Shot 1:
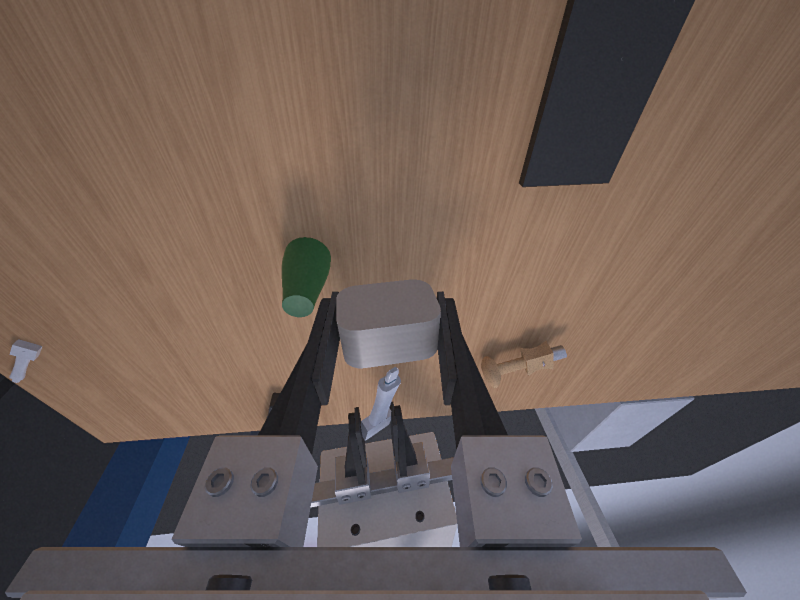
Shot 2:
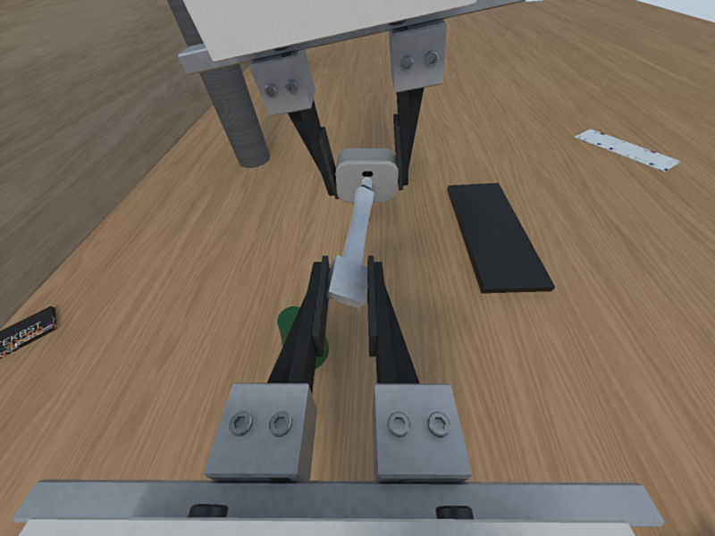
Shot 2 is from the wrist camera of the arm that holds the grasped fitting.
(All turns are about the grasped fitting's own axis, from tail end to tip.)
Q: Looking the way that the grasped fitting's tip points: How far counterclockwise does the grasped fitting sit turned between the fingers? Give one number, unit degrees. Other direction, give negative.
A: -26
